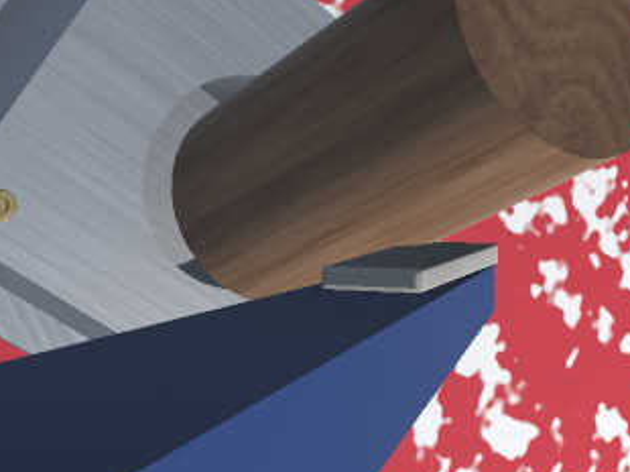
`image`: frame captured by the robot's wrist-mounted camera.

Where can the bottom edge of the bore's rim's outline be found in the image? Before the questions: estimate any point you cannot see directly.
[231, 289]

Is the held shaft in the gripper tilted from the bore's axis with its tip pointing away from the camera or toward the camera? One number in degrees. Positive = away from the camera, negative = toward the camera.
-1

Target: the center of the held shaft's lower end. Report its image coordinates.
[271, 200]

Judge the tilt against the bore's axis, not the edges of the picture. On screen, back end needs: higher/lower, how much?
Lower, 21°

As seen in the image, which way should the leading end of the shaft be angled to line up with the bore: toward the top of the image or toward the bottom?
top

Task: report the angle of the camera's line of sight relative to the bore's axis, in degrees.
27°

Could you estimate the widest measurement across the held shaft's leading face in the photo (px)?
215 px

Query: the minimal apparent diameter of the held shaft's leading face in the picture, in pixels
178 px

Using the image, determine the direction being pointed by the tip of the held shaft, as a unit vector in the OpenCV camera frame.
[-0.64, 0.35, 0.68]

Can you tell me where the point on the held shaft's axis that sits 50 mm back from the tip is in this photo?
[505, 62]

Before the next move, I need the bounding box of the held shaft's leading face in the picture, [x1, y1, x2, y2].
[171, 99, 361, 305]

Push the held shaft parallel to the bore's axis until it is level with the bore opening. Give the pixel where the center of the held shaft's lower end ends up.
[244, 197]

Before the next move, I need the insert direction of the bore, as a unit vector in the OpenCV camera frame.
[-0.63, 0.00, 0.77]
